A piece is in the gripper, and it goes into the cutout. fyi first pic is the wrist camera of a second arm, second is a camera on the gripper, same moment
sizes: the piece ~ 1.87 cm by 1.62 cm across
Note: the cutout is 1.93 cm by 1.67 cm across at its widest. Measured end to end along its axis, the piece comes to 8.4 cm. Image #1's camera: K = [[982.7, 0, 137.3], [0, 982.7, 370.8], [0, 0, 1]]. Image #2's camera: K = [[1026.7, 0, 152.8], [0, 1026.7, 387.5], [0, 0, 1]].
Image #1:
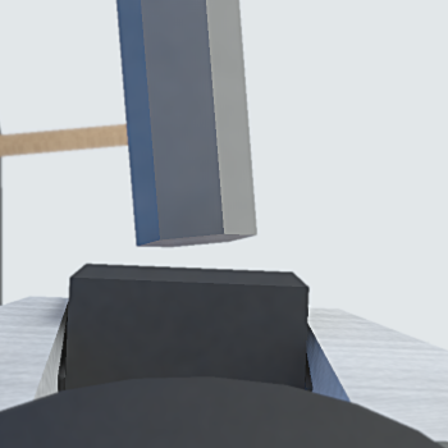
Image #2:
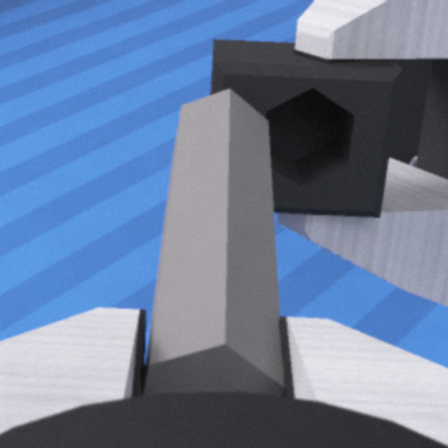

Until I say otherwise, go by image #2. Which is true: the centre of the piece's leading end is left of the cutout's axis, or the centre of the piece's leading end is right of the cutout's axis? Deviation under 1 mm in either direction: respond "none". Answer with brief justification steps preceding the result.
Tip at (220, 136), cutout at (307, 138)
Gap along the axis ≈ 5.2 mm
Pushed straight in, it lands at (219, 129)
Its miss has a component of 84.3 px left
Scale that way ≈ 5.3 px/mm
Offset = 84.3 / 5.3 = 15.9 mm
Answer: left
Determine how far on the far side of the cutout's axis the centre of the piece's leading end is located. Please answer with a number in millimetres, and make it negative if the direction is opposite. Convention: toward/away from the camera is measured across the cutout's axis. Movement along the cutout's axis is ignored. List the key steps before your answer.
Image #2: tip at (220, 136), cutout at (307, 138)
Image #1: tip at (196, 241), cutout at (193, 271)
Let g be the gap along the axis, d the offset away from image #2's camera, and s the offset to the right in image #2
s ≈ -15.9 mm
In image #2 it looks -6.1 mm out along the axis: 0.28 g + 0.95 d + 0.13 s = -6.1
In image #1 it looks 4.6 mm out along the axis: 1.0 g + 0.01 d + 0.03 s = 4.6
Solving: g = 5.1 mm, d = -5.8 mm
Answer: -5.8
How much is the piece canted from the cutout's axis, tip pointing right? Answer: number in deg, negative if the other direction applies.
3
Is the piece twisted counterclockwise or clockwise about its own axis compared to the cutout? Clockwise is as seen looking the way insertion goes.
clockwise
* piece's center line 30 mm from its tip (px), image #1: (180, 43)
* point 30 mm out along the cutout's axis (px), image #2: (324, 187)
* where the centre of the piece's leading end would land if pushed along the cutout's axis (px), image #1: (194, 275)
